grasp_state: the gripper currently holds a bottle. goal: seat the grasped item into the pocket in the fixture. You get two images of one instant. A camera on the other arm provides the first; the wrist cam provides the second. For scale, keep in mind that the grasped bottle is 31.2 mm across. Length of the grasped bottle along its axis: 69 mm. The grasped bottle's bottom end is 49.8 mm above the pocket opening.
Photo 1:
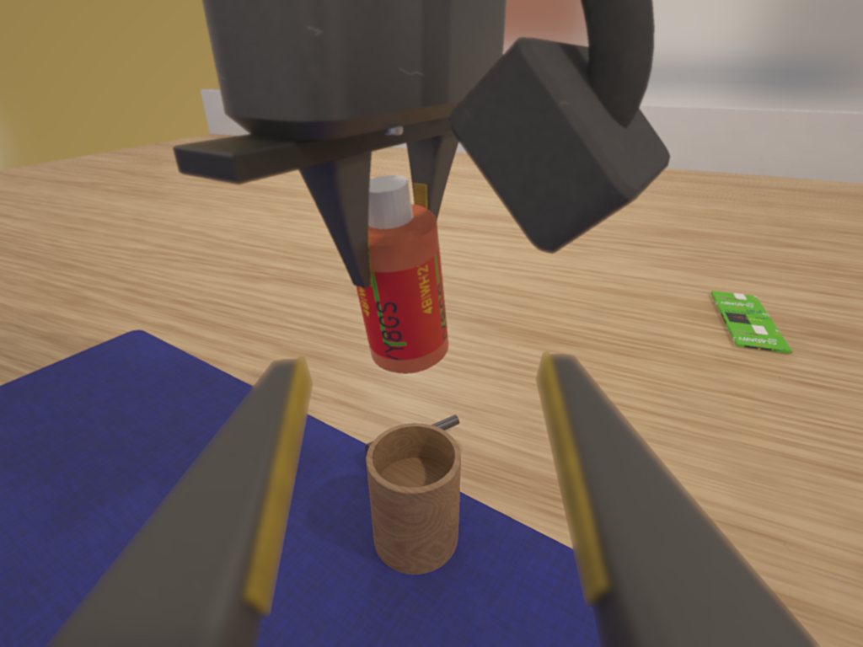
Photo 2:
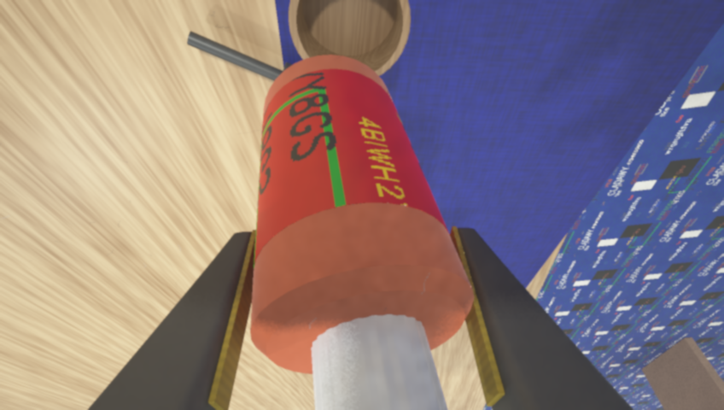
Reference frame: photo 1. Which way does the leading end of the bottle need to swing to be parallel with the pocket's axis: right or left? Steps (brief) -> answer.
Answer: Leading end at (410, 351)
50 mm back along its center line: (392, 237)
If it were straight, that would be at (407, 230)
The difference has a component of 14.6 px left
At about 2.91 px/mm, that's 14.6 / 2.91 = 5.0 mm
Its tail end leans asin(5.0 / 50) = 6° that way, so its leading end points right
Answer: left

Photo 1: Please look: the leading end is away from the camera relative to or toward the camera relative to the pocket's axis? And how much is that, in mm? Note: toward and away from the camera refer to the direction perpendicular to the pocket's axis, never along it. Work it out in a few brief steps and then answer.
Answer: Photo 1: leading end at (410, 351), pocket at (413, 454)
Photo 2: leading end at (328, 114), pocket at (350, 26)
Let g be the gap along the axis, d the offset away from photo 1's camera, and s the offset to the right in photo 1
s ≈ -0.1 mm
In photo 1 it looks 40.0 mm out along the axis: 0.71 g + 0.71 d = 40.0
In photo 2 it looks -5.5 mm across the axis (right is positive): -0.81 d - 0.58 s = -5.5
Solving: g = 49.5 mm, d = 6.9 mm
Answer: 6.9 mm away

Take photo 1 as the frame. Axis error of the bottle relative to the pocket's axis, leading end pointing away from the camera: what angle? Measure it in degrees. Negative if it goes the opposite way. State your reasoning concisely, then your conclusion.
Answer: If it were straight, the bottle would be seen about 57° from end-on
It's seen about 52° from end-on
Its tail end leans 57 - 52 = 5° toward the camera, so its leading end points away from the camera
Answer: 5
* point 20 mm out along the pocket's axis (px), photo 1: (412, 419)
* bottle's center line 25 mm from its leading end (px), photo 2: (340, 183)
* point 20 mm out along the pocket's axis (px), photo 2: (350, 49)
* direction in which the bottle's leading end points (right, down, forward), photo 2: [-0.16, -0.73, 0.66]
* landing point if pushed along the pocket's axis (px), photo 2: (334, 38)
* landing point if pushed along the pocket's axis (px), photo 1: (413, 443)

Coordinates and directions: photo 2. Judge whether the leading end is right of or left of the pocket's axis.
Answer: left

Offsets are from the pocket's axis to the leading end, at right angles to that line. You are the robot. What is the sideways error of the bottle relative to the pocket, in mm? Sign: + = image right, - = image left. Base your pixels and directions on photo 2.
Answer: -5.2 mm
